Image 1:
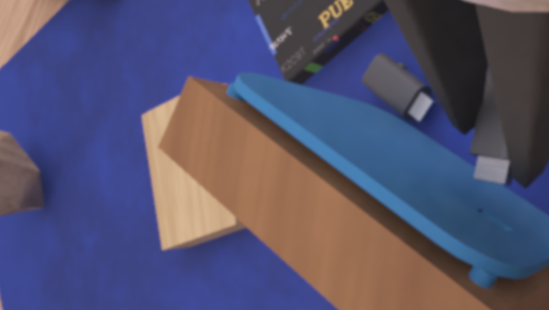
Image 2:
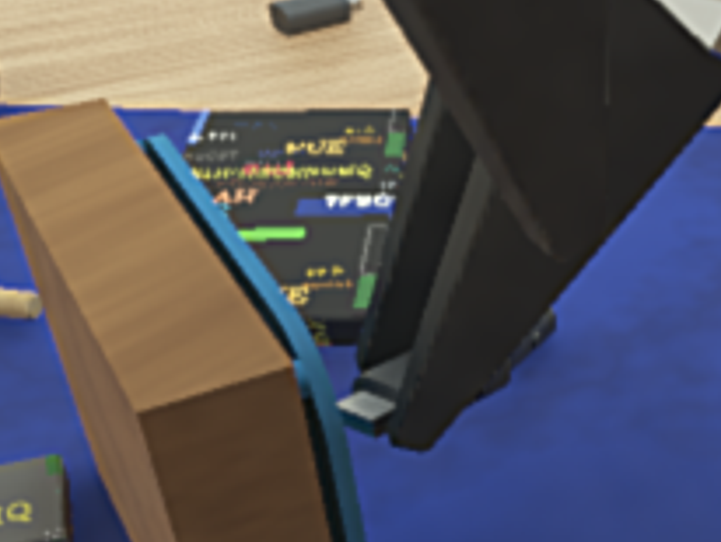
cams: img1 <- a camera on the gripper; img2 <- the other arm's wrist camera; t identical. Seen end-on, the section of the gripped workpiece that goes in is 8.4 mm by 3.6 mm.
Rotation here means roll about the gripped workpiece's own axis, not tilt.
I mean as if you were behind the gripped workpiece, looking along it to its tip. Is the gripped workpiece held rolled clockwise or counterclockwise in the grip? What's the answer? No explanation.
clockwise
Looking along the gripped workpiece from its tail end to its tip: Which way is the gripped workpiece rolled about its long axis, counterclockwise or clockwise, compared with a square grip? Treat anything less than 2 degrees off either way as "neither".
clockwise
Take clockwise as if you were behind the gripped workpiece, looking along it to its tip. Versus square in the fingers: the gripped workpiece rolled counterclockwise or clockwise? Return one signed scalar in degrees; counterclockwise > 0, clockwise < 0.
-11
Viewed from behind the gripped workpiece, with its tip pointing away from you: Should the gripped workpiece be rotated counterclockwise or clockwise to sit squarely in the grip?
counterclockwise
